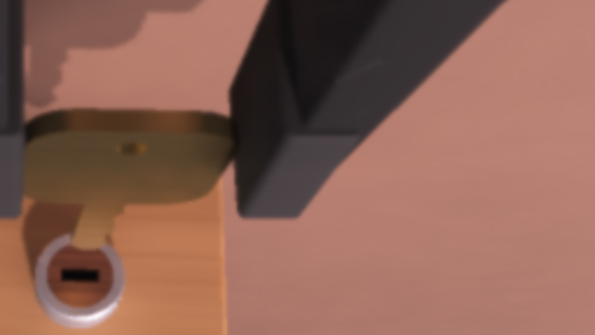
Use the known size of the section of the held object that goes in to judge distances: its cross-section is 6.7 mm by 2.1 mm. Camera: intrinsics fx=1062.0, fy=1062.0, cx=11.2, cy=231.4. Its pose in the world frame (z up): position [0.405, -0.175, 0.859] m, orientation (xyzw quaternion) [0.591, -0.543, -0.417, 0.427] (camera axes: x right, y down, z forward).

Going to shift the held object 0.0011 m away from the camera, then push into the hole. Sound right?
Not yet. That move goes the wrong way. Tilt the held object's back end 3° left, pivoting on its tip. Shift the held object 0.0011 m toward the camera. Then guide it straight in.

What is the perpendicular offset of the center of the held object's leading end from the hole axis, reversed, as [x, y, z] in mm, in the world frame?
[0.0, 0.3, 1.1]

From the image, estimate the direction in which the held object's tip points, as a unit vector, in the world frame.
[-1.00, -0.01, 0.01]

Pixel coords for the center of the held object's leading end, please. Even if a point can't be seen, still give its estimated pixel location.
[88, 243]

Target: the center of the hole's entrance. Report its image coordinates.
[80, 275]

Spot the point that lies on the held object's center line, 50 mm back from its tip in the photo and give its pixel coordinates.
[134, 132]

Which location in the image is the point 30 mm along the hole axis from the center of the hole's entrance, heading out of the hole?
[91, 228]

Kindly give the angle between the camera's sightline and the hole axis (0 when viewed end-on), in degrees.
15°

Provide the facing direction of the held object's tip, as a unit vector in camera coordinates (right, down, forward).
[-0.05, 0.29, 0.95]

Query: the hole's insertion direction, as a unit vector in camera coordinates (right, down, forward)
[0.00, 0.29, 0.96]

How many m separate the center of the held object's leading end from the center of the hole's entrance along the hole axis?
Hard to tell from nearly end-on: about 0.0130 to 0.0340 m. A look from the side would settle it.

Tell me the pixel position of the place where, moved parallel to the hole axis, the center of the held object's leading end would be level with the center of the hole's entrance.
[81, 269]
